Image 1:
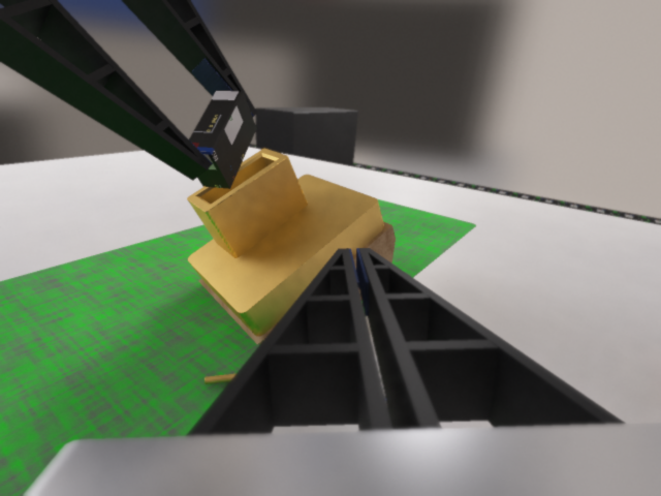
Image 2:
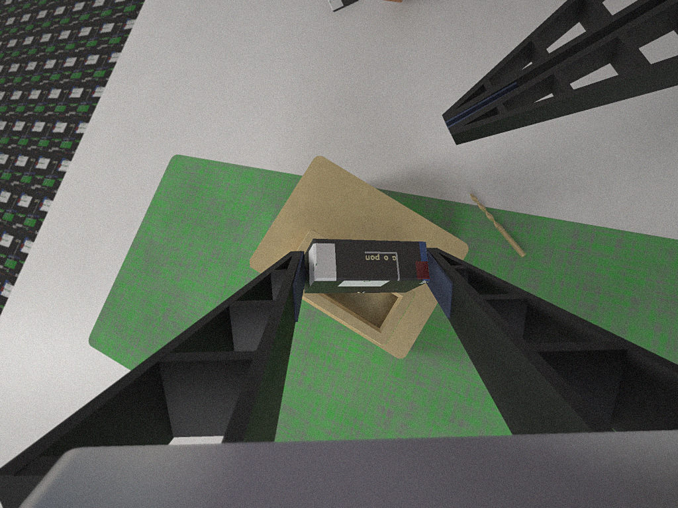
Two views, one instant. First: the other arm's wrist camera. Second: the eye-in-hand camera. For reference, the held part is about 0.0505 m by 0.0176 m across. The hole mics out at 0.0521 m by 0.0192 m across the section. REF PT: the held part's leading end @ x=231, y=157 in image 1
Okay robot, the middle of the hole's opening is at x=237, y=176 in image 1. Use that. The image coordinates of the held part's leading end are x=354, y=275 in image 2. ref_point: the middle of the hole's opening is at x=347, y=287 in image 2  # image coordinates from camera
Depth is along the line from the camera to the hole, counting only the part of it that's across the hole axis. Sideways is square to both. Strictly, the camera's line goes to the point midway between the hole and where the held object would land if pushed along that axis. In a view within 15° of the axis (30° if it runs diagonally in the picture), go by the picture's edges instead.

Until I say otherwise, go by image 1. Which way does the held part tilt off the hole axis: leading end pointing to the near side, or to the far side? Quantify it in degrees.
Far side, 19 degrees

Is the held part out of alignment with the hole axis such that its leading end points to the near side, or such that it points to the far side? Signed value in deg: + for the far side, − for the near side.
19

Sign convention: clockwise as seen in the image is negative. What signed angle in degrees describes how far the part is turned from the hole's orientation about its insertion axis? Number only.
33

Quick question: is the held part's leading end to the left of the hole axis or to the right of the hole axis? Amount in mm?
Right, 2.5 mm

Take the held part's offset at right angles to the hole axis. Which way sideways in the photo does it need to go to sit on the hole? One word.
left

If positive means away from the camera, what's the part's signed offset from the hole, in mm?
-6.6 mm

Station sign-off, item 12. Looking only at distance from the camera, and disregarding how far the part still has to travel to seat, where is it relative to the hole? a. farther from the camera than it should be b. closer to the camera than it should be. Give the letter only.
b

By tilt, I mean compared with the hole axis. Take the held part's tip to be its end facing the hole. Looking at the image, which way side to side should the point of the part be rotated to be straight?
Right

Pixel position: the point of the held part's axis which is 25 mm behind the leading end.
x=215, y=124

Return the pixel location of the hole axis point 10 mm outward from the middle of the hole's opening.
x=230, y=163

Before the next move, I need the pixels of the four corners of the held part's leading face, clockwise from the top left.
x=233, y=129, x=255, y=130, x=229, y=188, x=205, y=186

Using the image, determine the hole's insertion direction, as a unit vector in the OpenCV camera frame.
[0.29, 0.72, 0.63]

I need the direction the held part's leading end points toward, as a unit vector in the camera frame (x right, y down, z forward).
[0.12, 0.52, 0.85]

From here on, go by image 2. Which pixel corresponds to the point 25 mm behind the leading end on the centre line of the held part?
x=371, y=261

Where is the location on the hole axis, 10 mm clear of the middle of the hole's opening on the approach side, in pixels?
x=347, y=287

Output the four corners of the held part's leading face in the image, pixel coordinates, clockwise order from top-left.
x=304, y=259, x=399, y=260, x=402, y=291, x=305, y=291

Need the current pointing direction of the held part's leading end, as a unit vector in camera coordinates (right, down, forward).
[-0.24, 0.30, 0.92]

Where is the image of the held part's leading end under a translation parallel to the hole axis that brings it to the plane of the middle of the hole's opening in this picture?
x=353, y=275

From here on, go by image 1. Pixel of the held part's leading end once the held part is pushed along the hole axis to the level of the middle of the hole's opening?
x=243, y=179
